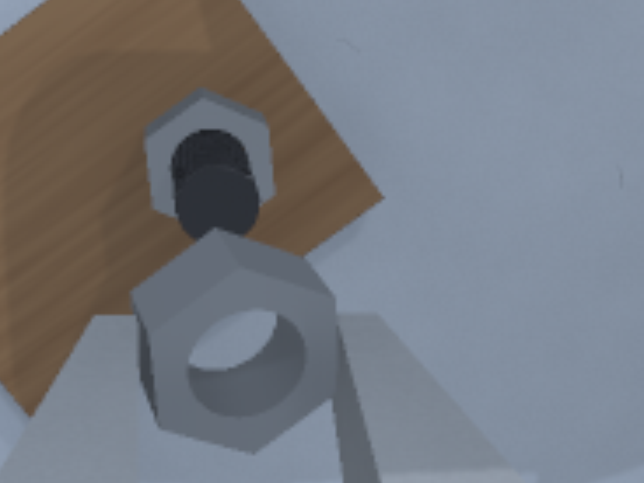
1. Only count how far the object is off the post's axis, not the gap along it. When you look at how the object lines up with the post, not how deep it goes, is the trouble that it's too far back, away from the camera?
Yes
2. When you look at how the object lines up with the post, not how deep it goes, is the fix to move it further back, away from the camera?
No
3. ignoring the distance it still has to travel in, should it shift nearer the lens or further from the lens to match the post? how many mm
nearer the lens, 1.6 mm
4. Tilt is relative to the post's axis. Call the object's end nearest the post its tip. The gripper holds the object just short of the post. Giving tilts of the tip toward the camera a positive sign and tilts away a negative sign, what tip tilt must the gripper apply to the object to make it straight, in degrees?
-9°
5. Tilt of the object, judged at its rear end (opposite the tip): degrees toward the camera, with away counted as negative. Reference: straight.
-9°
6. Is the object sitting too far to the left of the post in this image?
Yes
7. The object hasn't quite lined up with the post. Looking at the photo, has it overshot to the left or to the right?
It has overshot to the left.
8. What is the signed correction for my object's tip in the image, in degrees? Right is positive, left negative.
10°
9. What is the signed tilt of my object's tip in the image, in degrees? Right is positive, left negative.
-10°
